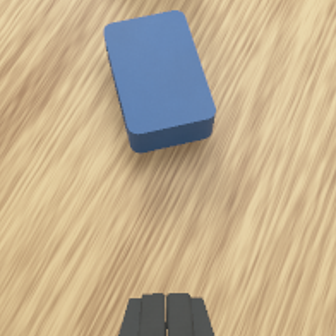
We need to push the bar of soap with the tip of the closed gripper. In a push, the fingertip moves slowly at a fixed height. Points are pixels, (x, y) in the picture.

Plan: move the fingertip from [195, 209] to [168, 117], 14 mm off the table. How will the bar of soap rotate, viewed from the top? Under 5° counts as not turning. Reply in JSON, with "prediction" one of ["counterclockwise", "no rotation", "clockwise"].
{"prediction": "no rotation"}
